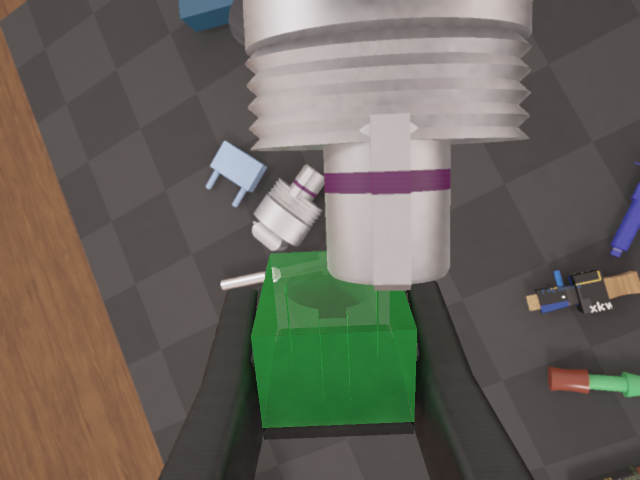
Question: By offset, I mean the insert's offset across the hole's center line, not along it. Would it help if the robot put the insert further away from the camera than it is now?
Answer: Yes

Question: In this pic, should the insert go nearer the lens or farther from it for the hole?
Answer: Farther

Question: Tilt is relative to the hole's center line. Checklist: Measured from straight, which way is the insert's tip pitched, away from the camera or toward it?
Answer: The tip is pitched 15° toward the camera.

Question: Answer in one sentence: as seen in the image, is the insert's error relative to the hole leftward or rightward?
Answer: Its error is rightward.
